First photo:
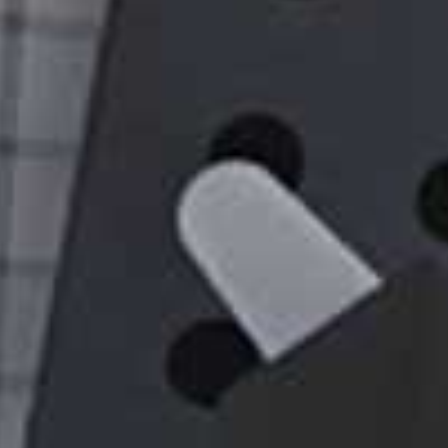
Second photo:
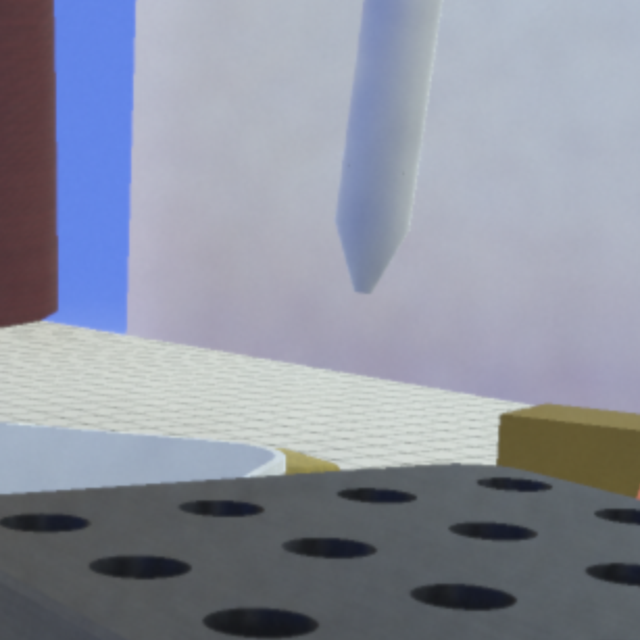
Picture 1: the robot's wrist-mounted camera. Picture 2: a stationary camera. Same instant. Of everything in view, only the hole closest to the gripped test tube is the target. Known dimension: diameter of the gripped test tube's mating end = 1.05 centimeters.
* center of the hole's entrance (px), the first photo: (256, 161)
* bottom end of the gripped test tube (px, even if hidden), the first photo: (212, 192)
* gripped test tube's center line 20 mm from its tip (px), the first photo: (259, 246)
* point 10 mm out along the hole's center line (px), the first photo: (263, 178)
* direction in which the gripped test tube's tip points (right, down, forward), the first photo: [-0.32, -0.26, 0.91]
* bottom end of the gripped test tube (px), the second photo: (362, 291)
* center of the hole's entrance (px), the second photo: (376, 495)
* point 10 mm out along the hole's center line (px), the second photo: (380, 424)
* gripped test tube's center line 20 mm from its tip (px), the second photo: (382, 148)
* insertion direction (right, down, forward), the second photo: [-0.04, 0.99, 0.14]
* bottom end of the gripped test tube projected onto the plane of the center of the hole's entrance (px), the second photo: (353, 486)
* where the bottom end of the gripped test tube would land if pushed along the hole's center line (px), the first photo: (199, 142)

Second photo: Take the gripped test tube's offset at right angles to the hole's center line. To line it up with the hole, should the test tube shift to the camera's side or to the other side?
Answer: the camera's side

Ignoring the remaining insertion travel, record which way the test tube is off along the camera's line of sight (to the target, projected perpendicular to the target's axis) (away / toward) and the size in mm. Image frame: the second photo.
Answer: Away, 6.1 mm

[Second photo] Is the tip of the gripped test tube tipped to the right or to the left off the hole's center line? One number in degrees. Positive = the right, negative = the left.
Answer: -5

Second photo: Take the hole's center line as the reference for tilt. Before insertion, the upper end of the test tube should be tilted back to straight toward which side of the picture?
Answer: Left

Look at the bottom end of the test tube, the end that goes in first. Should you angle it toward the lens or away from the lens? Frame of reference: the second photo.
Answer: toward

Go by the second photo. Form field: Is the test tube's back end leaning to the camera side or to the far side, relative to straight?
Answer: The back end leans 8° to the camera side.
